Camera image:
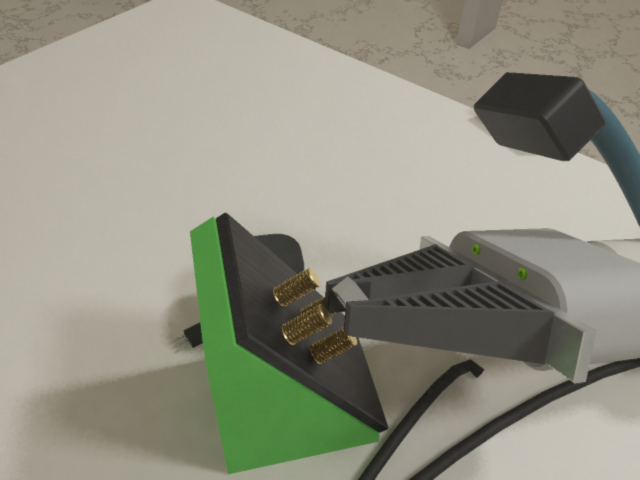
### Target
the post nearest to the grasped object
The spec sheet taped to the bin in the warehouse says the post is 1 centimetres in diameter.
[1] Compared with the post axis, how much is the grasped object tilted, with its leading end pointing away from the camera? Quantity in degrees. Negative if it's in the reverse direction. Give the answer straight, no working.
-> -19.1
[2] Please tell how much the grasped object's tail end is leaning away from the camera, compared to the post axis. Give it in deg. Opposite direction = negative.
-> 19.1
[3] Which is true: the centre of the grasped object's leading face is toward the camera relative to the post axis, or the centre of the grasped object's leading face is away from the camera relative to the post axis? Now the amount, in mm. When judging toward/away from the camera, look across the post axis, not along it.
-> away, 1.8 mm
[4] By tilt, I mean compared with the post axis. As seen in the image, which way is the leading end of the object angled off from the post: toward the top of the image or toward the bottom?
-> bottom
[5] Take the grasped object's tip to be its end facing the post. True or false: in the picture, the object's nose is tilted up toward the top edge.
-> False
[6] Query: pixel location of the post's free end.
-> (326, 313)
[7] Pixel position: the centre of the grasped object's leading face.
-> (345, 306)
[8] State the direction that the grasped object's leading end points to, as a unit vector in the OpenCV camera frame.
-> [-0.79, 0.60, -0.10]
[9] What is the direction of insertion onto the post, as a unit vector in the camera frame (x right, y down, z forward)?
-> [-0.83, 0.50, 0.24]
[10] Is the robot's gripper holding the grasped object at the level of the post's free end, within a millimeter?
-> no
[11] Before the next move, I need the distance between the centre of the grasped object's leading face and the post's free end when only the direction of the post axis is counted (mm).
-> 8.2 mm
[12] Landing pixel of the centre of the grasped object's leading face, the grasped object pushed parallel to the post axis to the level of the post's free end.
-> (328, 315)
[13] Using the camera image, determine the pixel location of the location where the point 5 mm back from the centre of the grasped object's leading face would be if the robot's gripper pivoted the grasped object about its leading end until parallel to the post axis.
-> (355, 300)
